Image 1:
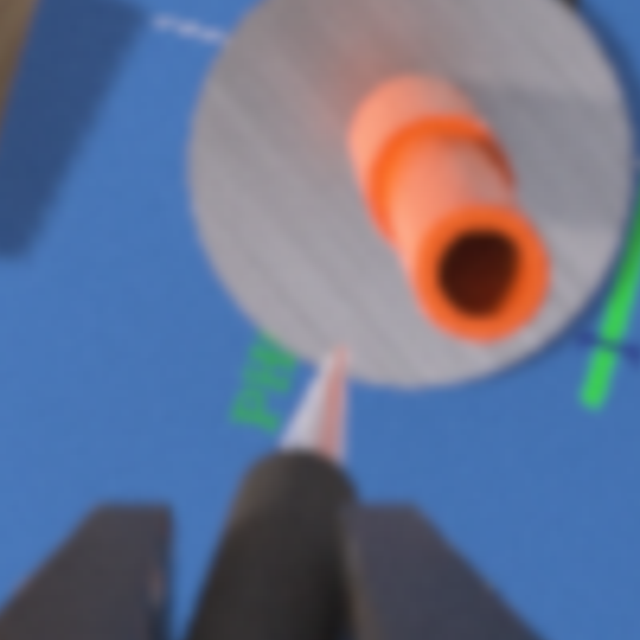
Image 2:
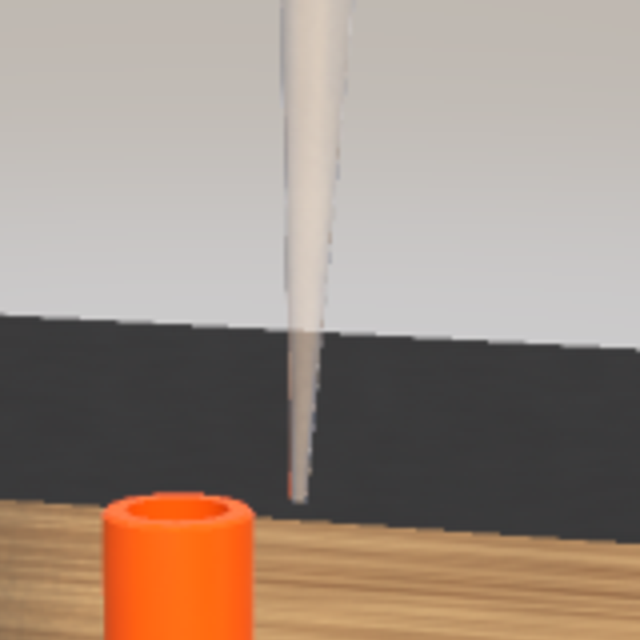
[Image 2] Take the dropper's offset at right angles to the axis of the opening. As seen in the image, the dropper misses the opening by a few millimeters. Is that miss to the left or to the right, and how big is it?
To the right, 10.1 mm
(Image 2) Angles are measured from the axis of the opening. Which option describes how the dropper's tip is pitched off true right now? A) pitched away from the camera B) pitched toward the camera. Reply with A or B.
A
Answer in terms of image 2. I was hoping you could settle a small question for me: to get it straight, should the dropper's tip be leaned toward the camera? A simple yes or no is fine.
Yes
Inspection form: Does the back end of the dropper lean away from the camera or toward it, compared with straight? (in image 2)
The back end leans 6° toward the camera.
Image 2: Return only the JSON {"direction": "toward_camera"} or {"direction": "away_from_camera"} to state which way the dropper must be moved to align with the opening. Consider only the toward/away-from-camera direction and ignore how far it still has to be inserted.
{"direction": "away_from_camera"}
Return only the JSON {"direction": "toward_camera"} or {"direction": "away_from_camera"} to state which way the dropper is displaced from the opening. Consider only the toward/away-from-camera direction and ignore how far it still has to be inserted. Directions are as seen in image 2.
{"direction": "toward_camera"}
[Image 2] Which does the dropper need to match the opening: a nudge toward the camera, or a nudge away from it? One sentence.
It needs a nudge away from the camera.
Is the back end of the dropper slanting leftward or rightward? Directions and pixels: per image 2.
It slants rightward.
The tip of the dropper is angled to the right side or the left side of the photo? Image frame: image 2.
It is angled to the left side.
